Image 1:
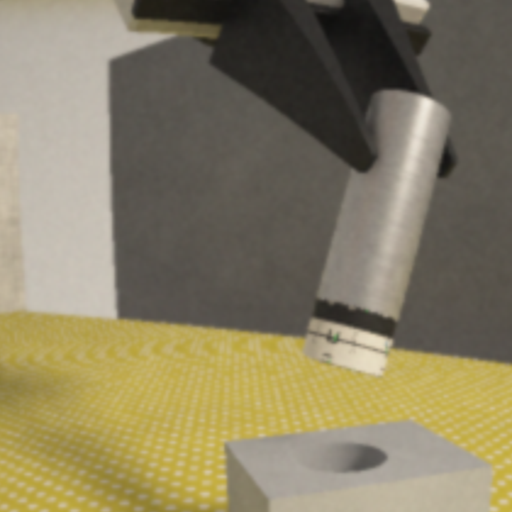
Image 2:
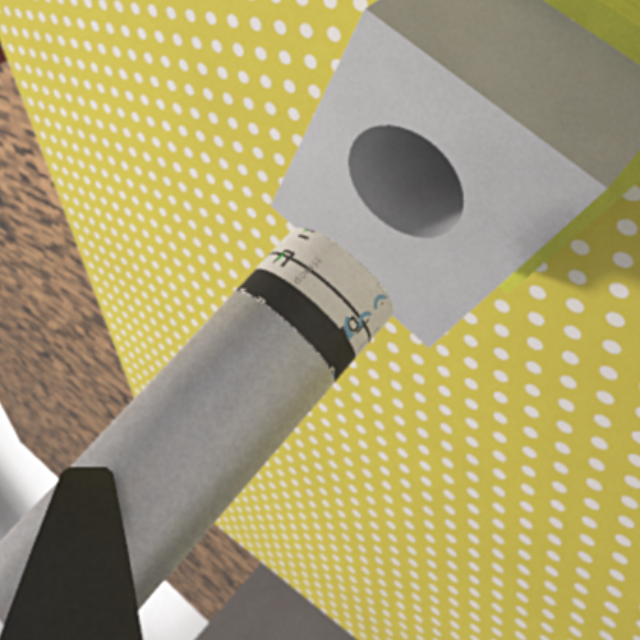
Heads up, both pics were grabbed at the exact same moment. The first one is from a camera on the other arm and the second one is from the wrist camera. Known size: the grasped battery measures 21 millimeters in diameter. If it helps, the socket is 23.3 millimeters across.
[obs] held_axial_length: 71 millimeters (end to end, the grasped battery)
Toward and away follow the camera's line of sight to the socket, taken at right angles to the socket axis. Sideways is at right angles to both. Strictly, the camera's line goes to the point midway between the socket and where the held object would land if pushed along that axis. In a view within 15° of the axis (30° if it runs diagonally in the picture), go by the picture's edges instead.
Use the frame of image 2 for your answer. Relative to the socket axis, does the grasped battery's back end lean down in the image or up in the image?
Down
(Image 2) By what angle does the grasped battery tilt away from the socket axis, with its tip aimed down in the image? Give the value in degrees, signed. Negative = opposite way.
-5.1
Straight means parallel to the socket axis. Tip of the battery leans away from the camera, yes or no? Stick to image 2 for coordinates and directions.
No
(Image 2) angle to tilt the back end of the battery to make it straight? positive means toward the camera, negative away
+17.4°
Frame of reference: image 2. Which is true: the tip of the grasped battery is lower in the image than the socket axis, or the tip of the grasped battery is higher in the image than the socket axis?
Lower
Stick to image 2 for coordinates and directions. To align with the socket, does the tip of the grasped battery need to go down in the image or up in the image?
Up
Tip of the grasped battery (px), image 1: (341, 366)
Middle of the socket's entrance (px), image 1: (341, 456)
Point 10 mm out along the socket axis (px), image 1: (341, 418)
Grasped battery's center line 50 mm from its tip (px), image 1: (392, 176)
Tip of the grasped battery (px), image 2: (341, 272)
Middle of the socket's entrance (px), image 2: (402, 182)
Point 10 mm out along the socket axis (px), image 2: (370, 211)
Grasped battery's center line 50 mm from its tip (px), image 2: (126, 510)
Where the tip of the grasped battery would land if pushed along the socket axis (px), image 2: (415, 202)
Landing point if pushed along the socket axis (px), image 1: (342, 451)
